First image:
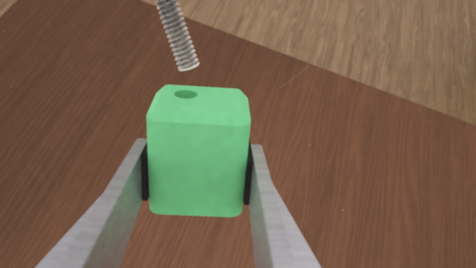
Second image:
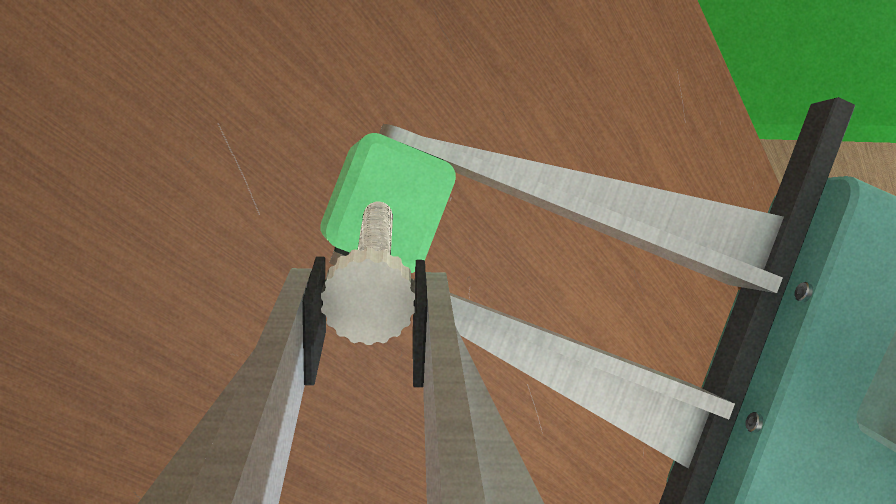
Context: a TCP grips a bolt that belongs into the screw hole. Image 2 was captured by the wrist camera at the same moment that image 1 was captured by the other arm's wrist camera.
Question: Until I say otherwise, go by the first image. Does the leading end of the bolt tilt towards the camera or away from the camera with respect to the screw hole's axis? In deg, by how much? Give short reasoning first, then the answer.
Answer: If it were straight, the bolt would be seen about 73° from end-on
It's seen about 77° from end-on
Its rear end leans 77 - 73 = 4° away from the camera, so its leading end points towards the camera
Answer: 4° towards
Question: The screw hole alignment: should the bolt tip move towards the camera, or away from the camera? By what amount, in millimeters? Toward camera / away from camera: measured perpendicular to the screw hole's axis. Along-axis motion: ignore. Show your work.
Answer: Leading end at [189, 67], screw hole at [185, 94]
Gap along the axis ≈ 7.2 mm
Pushed straight in, it lands at [188, 93]
Its miss has a component of 1.2 px away from the camera
Scale that way ≈ 1.33 px/mm
Offset = 1.2 / 1.33 = 0.9 mm
Answer: 0.9 mm towards
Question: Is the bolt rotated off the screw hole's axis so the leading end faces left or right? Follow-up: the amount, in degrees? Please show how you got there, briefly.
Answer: Leading end at [189, 67]
10 mm back along its center line: [176, 29]
If it were straight, that would be at [189, 28]
The difference has a component of 13.7 px left
At about 4.02 px/mm, that's 13.7 / 4.02 = 3.4 mm
Its rear end leans asin(3.4 / 10) = 20° that way, so its leading end points right
Answer: 20° right
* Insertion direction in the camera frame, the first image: [-0.07, 0.89, 0.44]
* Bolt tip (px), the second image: [378, 214]
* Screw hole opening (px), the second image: [377, 218]
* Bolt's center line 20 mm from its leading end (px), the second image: [374, 251]
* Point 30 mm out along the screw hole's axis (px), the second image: [398, 223]
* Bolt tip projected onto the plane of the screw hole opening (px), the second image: [374, 214]
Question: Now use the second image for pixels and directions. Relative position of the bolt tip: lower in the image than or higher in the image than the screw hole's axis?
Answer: Higher
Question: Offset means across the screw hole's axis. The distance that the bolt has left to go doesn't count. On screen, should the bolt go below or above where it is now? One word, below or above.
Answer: below
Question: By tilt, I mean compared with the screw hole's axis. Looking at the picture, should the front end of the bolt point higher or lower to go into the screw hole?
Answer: lower
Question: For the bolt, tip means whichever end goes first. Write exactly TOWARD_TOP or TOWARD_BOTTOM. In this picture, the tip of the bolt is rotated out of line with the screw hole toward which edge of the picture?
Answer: TOWARD_TOP
